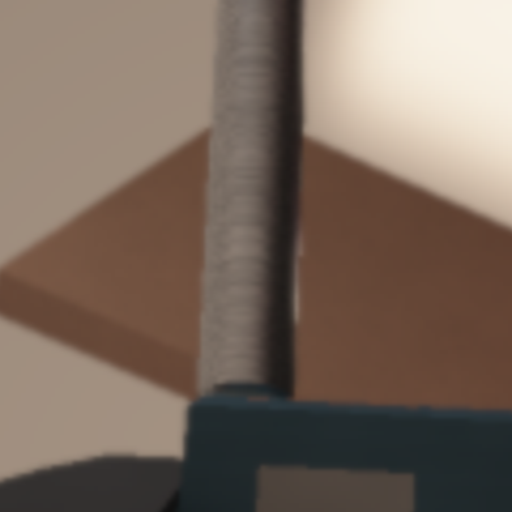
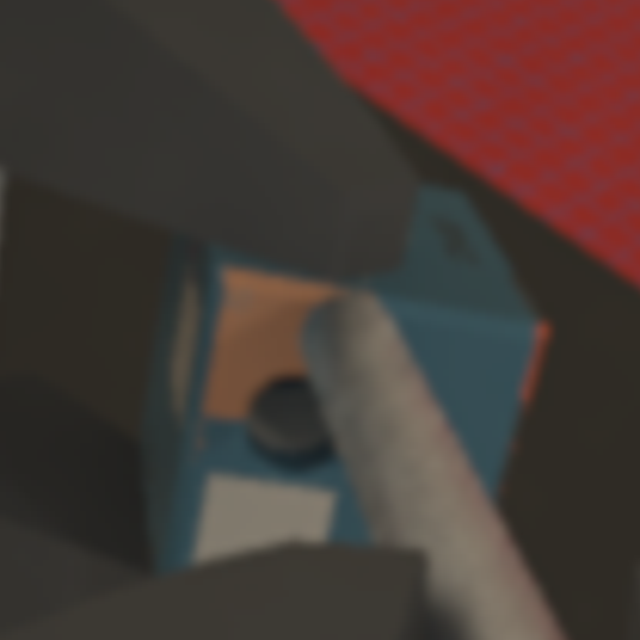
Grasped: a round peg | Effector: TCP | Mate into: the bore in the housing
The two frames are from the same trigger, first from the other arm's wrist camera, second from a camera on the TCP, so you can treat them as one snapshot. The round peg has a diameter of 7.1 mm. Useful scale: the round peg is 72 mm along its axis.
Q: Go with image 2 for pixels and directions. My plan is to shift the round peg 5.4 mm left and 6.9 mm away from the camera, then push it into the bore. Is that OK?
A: Yes. It's already straight, so go ahead.
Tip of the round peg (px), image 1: (246, 405)
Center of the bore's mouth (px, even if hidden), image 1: (361, 436)
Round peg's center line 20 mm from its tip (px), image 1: (256, 155)
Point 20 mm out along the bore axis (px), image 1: (376, 178)
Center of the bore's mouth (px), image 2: (299, 427)
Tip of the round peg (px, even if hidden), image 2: (346, 337)
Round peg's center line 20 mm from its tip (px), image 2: (392, 436)
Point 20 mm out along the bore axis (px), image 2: (329, 544)
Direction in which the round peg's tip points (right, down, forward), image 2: [-0.22, -0.49, 0.84]
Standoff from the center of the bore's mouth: 2.4 mm
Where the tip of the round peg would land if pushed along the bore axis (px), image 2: (342, 325)
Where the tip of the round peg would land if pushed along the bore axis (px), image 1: (243, 436)
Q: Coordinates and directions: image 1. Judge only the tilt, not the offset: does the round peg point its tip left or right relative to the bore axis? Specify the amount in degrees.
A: Right, 2 deg
